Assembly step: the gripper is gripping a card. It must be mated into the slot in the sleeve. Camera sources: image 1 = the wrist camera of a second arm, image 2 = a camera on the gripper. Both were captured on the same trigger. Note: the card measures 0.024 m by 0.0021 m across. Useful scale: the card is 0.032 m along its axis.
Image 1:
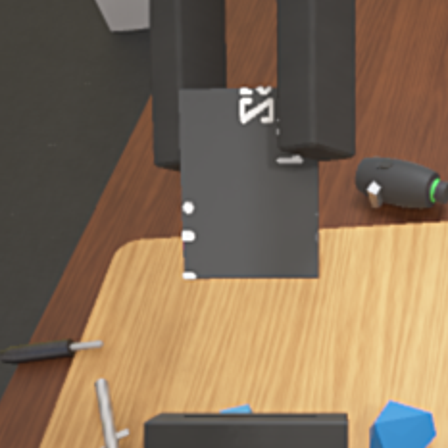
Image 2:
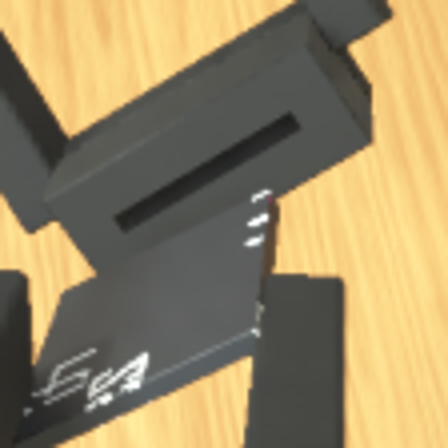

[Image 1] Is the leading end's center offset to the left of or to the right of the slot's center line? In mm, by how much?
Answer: right, 1 mm
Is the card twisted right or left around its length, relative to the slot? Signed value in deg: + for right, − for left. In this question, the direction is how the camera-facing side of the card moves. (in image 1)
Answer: -4
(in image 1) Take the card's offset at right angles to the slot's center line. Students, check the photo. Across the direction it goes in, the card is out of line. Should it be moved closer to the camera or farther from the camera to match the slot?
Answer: Farther
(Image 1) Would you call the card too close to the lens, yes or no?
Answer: Yes
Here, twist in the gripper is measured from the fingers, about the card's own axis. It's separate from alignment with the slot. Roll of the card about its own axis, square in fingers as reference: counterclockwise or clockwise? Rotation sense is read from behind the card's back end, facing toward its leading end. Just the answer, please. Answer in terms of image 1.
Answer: counterclockwise
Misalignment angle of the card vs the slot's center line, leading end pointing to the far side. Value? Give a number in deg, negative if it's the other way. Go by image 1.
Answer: 0
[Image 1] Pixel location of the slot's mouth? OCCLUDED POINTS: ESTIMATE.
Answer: [250, 416]
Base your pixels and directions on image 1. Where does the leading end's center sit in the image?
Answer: [251, 278]
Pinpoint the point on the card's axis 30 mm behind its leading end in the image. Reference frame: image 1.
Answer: [249, 101]
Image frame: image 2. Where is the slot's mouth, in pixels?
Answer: [206, 173]
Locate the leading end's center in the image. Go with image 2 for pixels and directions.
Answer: [170, 248]
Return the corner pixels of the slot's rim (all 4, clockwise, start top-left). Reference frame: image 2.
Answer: [112, 217], [290, 111], [302, 128], [124, 233]
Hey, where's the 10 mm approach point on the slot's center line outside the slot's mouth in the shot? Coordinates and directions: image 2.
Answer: [199, 205]
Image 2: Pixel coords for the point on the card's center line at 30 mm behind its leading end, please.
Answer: [136, 387]
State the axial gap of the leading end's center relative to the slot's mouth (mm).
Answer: 25 mm
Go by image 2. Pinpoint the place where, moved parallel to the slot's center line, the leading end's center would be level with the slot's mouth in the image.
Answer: [190, 164]
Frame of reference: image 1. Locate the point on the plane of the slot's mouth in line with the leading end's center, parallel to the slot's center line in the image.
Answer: [253, 417]
